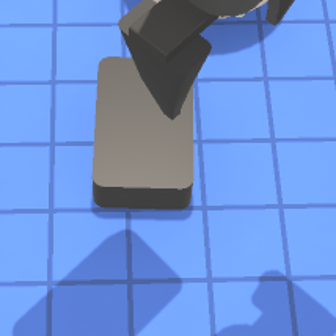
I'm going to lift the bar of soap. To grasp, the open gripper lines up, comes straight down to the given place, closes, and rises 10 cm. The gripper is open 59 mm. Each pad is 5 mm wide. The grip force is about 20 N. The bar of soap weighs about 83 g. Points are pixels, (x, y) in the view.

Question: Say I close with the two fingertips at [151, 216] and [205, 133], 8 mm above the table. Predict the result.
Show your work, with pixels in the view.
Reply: Way in: clear.
The fingers overlap it by 16 mm from their tips.
They meet a corner or a slope.
That's too steep for friction to hold.
Answer: It slips out as the fingers close.
